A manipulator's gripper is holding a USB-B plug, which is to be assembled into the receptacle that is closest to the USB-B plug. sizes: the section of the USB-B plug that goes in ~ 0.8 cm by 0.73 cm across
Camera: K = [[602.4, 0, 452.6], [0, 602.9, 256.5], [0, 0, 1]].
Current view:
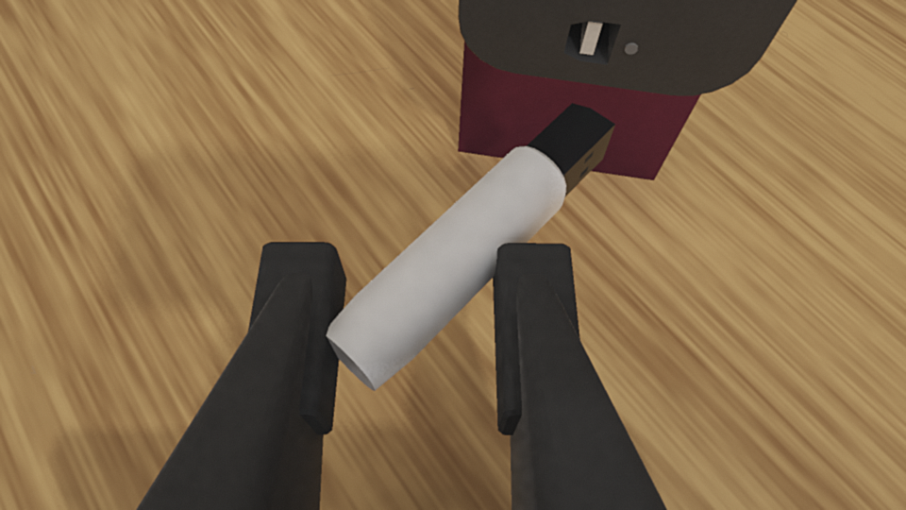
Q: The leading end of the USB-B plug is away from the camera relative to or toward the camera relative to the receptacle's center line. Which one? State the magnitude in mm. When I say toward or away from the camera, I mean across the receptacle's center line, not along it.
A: 0 mm
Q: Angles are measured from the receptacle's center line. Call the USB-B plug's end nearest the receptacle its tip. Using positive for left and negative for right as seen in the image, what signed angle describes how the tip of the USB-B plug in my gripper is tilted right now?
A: -33°
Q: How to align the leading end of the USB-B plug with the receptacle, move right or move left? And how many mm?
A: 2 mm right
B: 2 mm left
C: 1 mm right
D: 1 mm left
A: D
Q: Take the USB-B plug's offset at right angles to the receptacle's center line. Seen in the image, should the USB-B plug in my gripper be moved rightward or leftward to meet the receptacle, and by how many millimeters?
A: Leftward, 1 mm
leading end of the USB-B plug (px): [589, 127]
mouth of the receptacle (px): [590, 42]
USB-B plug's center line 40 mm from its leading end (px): [398, 314]
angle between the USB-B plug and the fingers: 42°
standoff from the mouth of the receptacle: 18 mm
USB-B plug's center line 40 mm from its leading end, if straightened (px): [571, 391]
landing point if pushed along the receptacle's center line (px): [595, 41]
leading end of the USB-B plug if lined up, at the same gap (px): [584, 128]
